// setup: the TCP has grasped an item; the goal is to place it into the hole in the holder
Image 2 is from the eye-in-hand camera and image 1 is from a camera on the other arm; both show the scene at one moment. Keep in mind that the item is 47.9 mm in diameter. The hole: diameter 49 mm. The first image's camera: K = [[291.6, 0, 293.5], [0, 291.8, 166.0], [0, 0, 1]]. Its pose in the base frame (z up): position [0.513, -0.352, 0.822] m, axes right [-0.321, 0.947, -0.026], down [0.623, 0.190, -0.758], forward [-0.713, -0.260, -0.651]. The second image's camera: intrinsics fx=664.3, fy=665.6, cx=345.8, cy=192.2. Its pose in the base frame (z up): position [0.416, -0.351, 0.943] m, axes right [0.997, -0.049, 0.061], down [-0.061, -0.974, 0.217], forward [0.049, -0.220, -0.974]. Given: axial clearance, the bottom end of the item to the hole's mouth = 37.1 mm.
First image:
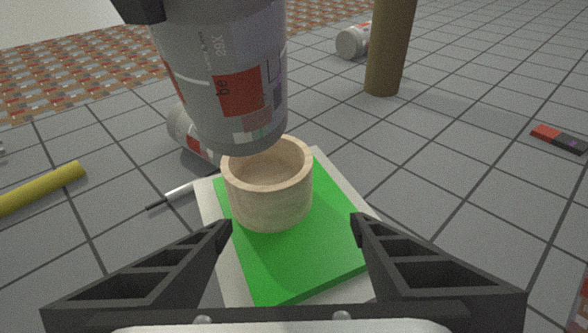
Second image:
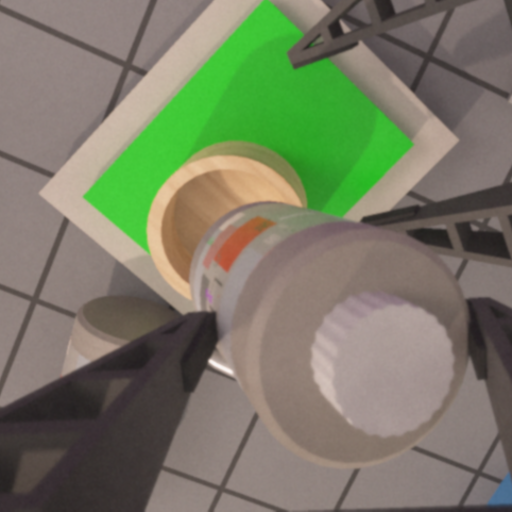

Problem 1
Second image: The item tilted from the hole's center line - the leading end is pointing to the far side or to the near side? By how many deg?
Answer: far side, 14 deg
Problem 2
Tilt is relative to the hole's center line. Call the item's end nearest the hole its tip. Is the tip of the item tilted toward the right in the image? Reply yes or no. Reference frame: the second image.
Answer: no
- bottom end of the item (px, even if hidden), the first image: [242, 120]
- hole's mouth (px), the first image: [266, 158]
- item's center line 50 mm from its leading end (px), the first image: [222, 33]
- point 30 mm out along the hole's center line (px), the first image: [262, 118]
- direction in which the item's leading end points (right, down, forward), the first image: [-0.01, 0.50, 0.86]
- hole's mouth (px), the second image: [228, 234]
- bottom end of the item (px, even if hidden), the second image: [265, 275]
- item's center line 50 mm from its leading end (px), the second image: [312, 310]
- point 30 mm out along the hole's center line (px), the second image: [217, 260]
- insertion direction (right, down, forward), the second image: [-0.06, -0.22, 0.97]
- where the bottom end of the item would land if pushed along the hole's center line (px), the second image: [271, 241]
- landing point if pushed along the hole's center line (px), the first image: [250, 173]
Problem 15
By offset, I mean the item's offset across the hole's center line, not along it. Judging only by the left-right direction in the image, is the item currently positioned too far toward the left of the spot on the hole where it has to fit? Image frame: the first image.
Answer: Yes
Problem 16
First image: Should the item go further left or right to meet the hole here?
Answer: right
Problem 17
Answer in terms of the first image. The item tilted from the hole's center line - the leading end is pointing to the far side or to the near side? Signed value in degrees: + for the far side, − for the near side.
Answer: +19
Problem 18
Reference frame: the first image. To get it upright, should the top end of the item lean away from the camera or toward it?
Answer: away
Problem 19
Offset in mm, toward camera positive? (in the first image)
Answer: 11.7 mm
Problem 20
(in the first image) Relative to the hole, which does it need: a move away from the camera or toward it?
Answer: away
